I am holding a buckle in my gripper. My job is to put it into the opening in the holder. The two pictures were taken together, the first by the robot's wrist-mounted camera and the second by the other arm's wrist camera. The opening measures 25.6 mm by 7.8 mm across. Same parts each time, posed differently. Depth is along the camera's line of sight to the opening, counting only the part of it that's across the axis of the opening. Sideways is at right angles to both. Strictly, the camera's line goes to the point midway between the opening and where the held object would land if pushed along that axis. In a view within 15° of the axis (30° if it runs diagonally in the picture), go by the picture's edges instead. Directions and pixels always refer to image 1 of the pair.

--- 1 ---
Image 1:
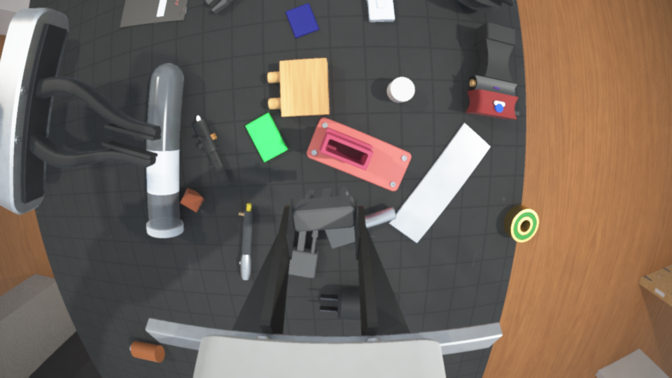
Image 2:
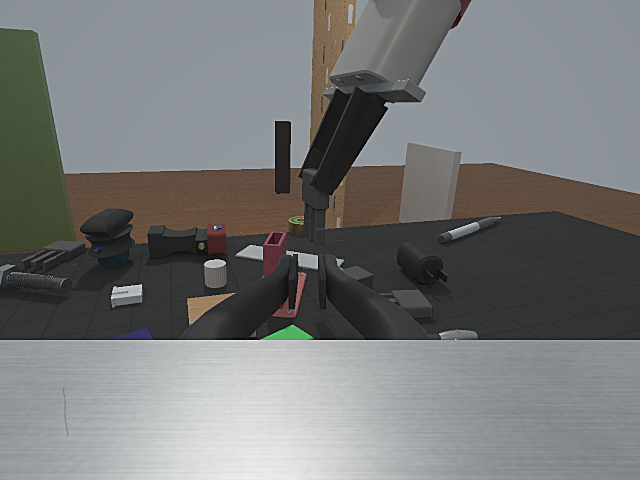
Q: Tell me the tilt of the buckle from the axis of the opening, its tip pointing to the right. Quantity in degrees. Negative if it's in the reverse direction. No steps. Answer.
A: 0
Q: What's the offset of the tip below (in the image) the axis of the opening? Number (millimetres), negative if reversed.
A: 25.8
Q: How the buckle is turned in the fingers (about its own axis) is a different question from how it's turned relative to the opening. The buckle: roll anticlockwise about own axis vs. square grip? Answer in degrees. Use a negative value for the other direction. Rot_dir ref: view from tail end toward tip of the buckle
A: 5
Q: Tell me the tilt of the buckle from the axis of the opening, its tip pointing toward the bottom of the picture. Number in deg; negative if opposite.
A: 0
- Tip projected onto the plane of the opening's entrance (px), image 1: [328, 193]

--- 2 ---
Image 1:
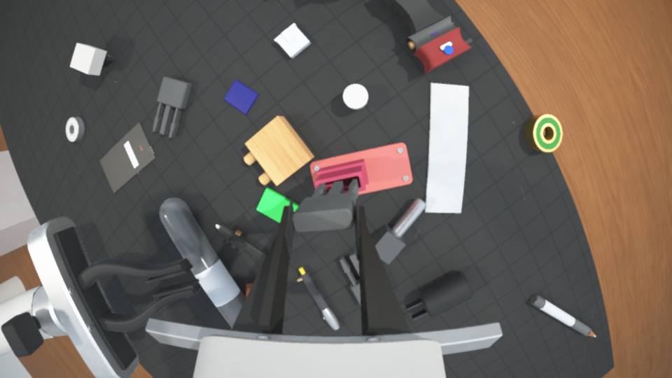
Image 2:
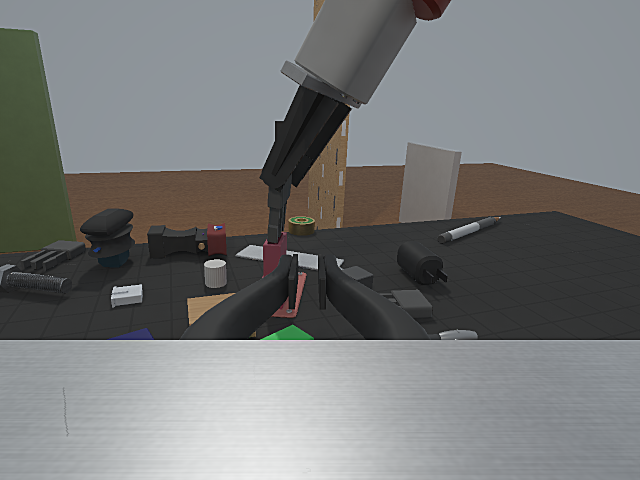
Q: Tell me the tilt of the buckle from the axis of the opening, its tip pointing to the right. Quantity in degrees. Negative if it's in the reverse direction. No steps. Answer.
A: 5
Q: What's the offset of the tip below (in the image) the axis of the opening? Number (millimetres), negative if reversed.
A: 0.1
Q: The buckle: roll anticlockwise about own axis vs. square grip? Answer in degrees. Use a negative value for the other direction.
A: 10
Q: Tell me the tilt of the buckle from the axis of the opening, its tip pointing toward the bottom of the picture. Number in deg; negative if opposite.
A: -8
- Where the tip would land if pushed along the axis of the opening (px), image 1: [339, 186]

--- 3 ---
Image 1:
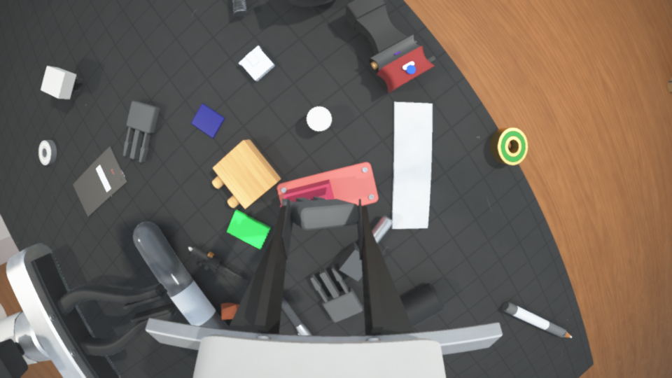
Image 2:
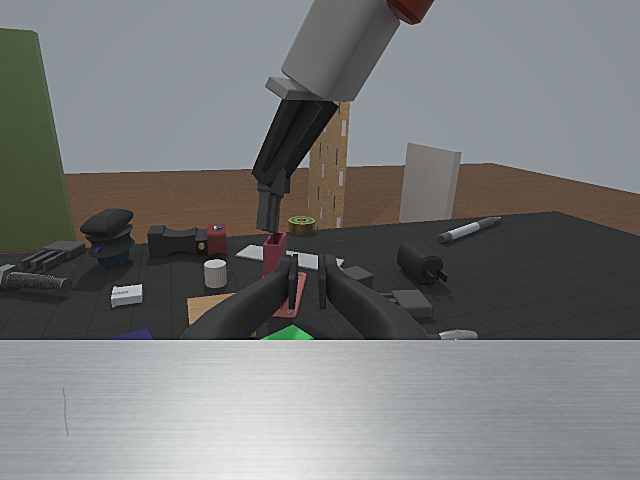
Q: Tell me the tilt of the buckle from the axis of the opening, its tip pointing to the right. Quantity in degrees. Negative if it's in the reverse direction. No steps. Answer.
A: -19
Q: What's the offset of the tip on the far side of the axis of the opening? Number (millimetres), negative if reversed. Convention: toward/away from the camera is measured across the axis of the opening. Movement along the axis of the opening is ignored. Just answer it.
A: -3.8
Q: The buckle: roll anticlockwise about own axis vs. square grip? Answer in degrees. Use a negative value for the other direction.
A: 1
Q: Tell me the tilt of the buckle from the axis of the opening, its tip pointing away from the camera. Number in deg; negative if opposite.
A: 16
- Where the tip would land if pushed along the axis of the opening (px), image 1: [300, 201]
